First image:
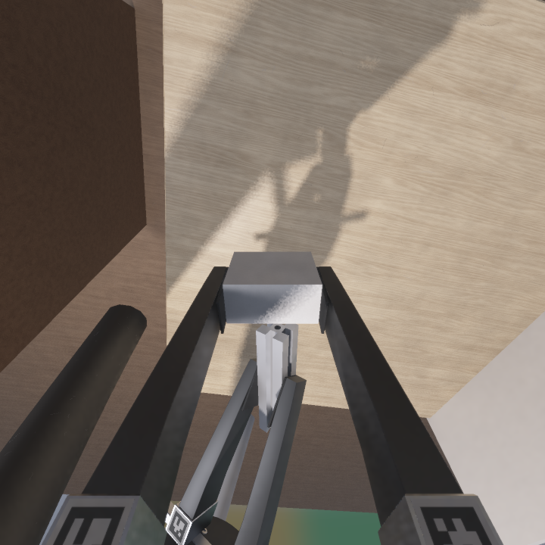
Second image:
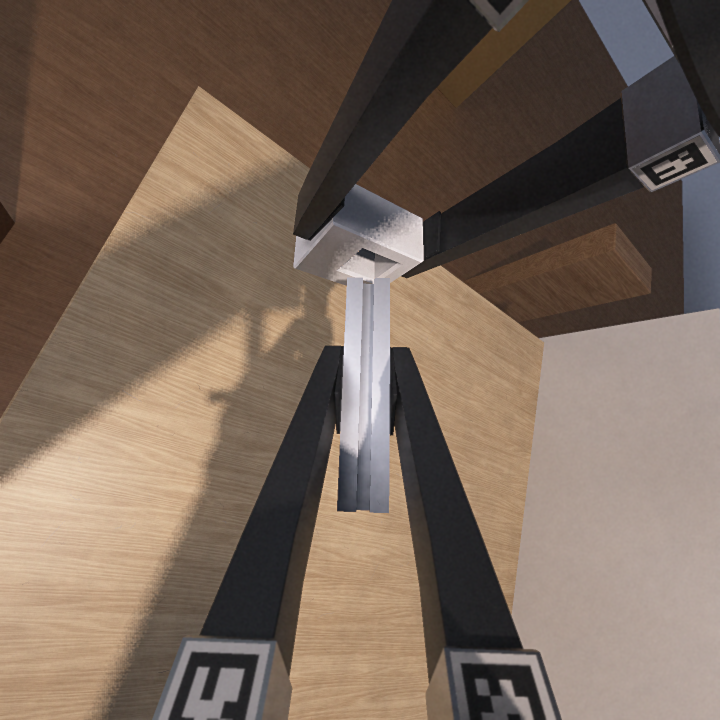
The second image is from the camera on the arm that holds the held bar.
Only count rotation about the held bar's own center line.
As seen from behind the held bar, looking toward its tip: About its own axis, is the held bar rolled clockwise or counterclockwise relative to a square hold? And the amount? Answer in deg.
0°
